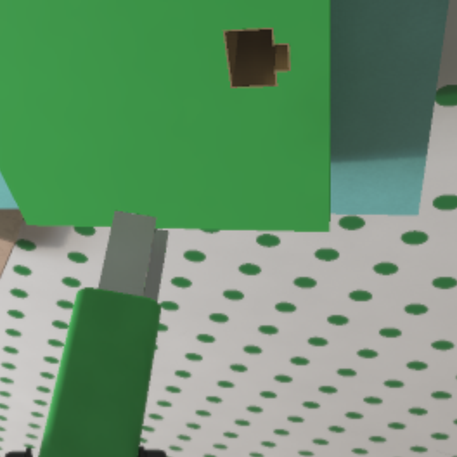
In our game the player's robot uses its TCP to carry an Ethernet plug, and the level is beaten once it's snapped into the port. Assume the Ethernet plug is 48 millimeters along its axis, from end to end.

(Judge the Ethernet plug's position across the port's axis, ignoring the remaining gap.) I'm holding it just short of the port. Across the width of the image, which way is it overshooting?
To the left.

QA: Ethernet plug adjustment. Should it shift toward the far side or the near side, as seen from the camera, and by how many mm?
Near side, 19.1 mm

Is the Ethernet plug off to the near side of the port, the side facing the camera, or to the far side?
far

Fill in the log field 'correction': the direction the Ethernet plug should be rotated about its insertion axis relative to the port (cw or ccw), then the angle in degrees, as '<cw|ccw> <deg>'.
ccw 13

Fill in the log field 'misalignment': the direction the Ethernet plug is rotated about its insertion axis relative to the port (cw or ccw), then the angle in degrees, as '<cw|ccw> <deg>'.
cw 13
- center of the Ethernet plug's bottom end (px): (134, 232)
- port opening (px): (251, 58)
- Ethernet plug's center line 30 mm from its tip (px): (99, 409)
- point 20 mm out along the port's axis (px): (241, 156)
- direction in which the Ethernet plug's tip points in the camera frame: [0.21, -0.79, 0.58]
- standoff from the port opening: 23.2 mm
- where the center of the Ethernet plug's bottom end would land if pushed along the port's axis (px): (154, 126)
